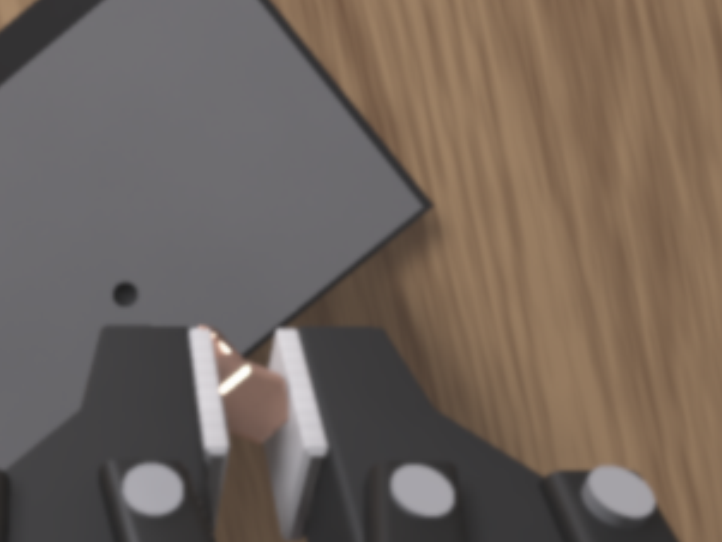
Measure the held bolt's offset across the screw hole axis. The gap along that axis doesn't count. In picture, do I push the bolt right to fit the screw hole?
No
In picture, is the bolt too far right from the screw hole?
Yes
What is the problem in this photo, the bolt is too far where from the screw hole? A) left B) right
B
